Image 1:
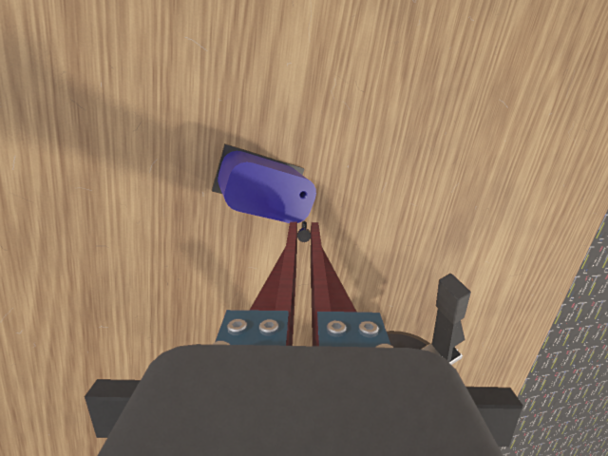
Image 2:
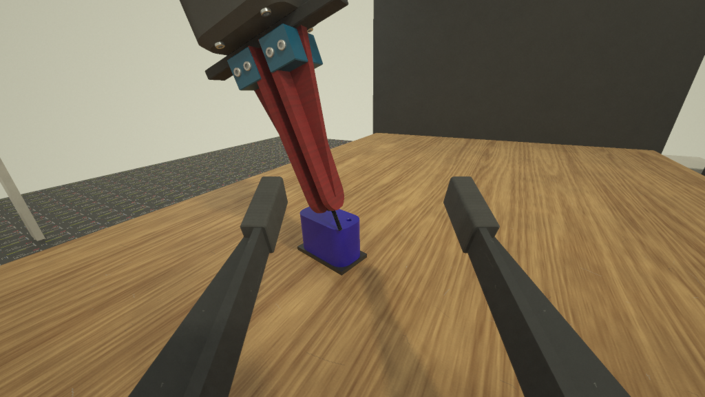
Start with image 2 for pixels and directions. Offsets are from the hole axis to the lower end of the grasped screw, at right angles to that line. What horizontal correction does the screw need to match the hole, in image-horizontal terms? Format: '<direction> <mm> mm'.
right 6.4 mm
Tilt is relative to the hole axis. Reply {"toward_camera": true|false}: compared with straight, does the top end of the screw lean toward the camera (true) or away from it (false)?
{"toward_camera": false}
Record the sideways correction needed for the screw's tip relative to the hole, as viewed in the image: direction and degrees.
Left, 17°
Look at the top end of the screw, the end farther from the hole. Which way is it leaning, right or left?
Left
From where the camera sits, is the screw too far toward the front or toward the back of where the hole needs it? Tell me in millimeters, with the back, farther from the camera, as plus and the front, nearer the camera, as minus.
-15.3 mm
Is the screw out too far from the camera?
No
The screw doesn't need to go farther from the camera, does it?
Yes, it does.
